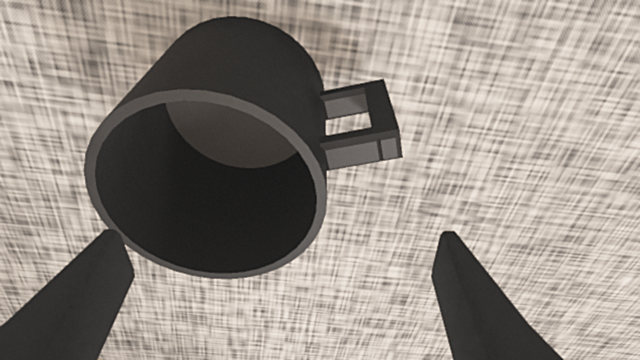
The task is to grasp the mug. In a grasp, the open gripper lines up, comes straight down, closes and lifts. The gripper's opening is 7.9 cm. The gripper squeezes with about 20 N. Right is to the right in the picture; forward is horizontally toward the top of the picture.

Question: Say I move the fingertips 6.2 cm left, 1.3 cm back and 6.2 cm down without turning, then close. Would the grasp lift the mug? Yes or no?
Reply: Yes

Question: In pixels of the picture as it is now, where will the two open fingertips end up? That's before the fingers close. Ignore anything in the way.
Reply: (39, 162) and (237, 162)
